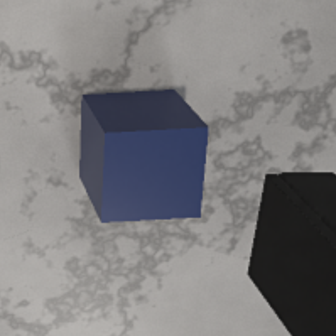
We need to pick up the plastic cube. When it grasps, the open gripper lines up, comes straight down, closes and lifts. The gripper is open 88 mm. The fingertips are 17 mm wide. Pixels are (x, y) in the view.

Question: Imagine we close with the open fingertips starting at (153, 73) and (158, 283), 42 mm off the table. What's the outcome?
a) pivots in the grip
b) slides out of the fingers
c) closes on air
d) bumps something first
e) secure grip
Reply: c
